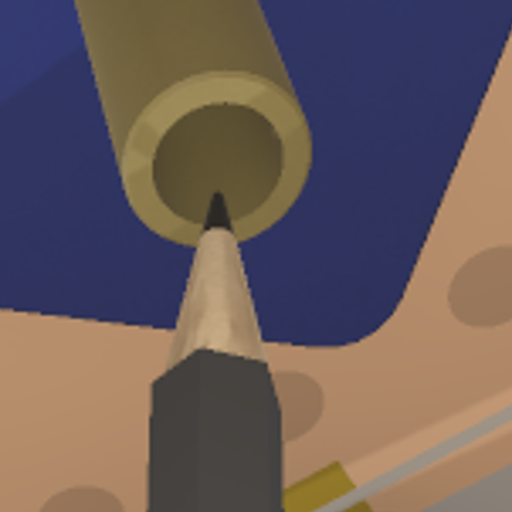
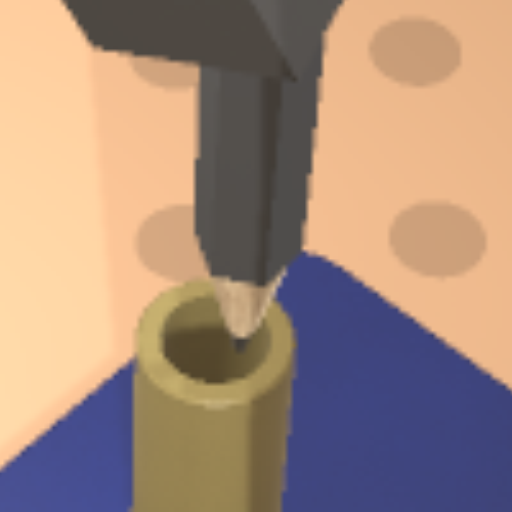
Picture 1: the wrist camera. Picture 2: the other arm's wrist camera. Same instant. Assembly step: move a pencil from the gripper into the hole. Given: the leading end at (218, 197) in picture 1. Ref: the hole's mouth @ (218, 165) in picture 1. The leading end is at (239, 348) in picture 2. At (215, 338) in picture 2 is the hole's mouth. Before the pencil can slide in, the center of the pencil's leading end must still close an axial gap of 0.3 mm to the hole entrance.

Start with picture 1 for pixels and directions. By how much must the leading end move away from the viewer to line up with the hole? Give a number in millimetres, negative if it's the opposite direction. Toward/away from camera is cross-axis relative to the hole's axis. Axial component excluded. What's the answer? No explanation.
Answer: -2.7
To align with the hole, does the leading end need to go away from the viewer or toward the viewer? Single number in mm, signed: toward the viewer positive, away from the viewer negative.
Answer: +2.7
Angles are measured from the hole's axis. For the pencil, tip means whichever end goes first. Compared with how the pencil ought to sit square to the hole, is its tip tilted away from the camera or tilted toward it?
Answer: Toward it
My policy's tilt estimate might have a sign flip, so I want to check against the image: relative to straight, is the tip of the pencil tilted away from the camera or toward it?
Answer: The tip is tilted toward the camera.
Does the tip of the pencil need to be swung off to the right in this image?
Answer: No.
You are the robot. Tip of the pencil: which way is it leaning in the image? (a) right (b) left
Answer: a
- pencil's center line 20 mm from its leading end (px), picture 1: (217, 357)
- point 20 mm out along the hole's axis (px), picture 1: (264, 305)
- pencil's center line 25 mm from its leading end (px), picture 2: (248, 236)
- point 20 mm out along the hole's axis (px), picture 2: (221, 215)
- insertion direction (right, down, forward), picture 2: [0.06, 0.65, 0.76]
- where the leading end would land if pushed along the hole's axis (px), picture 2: (239, 349)
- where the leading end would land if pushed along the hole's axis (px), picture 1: (217, 195)
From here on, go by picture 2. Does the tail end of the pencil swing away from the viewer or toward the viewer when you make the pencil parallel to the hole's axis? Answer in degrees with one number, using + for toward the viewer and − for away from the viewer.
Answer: -12
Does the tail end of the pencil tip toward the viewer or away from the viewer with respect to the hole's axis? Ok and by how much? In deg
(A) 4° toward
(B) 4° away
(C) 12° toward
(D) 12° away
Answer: C
